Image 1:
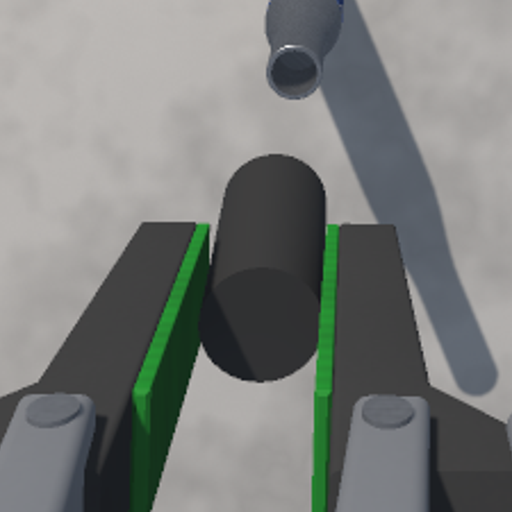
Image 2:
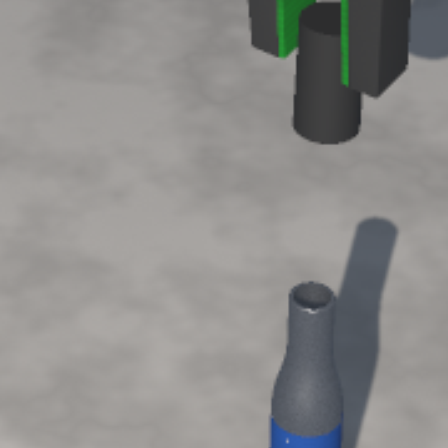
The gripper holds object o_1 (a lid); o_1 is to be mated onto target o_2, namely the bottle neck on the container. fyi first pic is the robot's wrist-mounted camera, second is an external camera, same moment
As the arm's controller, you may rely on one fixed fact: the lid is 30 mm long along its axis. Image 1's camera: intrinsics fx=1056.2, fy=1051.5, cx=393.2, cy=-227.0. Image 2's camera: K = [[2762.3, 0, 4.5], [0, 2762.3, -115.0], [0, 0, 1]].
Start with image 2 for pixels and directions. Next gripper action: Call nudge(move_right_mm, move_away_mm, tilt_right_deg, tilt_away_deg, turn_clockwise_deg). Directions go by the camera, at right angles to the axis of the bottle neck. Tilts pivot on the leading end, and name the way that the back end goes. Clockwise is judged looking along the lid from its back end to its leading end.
nudge(-1.4, -2.6, -1, -4, 0)

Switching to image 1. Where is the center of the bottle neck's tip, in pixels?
[294, 72]

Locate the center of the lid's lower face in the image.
[275, 201]

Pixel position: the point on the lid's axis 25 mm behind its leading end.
[263, 302]

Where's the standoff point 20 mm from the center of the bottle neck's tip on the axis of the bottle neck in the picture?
[287, 110]

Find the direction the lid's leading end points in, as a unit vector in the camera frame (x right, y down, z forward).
[-0.05, -0.13, 0.99]

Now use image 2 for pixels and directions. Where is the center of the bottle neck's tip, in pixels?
[312, 296]

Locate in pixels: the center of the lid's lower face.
[326, 126]

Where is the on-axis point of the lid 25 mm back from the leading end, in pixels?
[332, 35]

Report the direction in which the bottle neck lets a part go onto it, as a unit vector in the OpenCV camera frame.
[0.02, 0.85, 0.52]

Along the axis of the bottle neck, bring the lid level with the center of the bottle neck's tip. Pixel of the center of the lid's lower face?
[318, 289]

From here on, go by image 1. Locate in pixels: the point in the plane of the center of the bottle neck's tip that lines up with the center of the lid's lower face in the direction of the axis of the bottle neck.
[294, 87]
